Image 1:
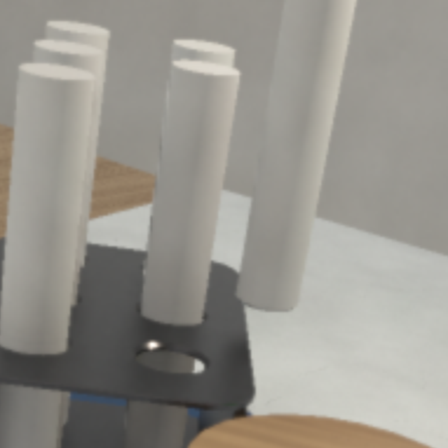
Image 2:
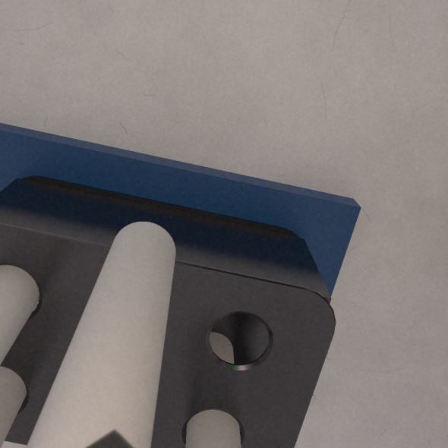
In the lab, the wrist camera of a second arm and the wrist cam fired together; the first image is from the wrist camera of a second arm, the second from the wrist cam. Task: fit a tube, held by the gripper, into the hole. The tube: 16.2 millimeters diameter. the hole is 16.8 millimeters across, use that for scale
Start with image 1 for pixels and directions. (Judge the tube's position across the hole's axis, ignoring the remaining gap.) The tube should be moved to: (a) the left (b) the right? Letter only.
a

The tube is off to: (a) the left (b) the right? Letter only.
b

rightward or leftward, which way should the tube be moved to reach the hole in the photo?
leftward

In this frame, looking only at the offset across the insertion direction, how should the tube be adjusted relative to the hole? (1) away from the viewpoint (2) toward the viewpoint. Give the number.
2
